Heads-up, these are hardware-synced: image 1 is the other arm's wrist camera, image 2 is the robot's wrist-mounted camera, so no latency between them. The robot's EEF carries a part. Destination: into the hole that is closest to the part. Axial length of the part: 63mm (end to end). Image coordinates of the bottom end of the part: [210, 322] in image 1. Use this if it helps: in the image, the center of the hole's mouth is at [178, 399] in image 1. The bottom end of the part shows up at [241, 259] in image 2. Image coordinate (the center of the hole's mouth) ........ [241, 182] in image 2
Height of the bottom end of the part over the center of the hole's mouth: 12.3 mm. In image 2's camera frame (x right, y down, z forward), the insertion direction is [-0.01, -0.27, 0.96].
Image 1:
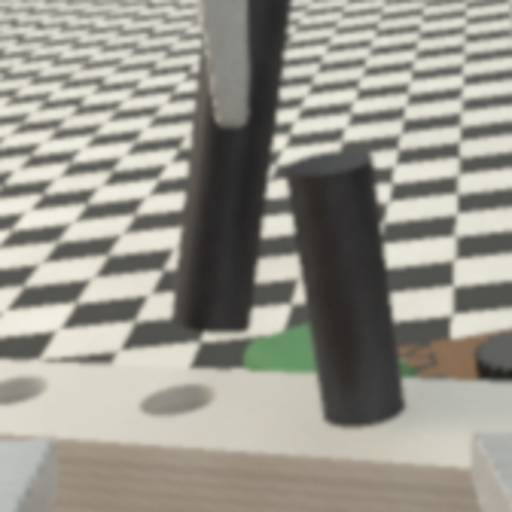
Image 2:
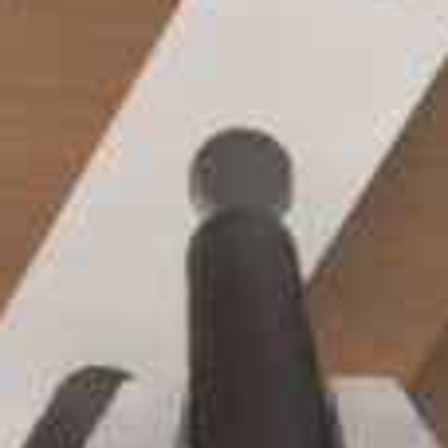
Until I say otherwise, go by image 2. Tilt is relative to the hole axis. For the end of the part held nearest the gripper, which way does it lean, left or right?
right
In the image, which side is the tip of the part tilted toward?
Left
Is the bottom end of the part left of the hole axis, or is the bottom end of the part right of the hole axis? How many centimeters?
0.01 cm right
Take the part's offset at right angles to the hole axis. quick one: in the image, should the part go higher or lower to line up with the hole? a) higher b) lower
a
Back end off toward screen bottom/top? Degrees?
Toward screen bottom, 17°
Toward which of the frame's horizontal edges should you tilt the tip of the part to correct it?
Toward the bottom edge
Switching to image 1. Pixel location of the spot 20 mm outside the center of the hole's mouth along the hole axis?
[155, 286]
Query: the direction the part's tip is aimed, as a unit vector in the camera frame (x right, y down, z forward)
[-0.13, 0.92, 0.38]
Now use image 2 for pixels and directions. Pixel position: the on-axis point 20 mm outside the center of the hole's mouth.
[239, 197]
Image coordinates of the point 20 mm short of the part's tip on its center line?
[250, 340]
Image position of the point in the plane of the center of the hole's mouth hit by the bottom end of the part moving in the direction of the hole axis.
[243, 245]
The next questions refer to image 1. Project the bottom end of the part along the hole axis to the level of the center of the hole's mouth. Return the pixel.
[223, 391]
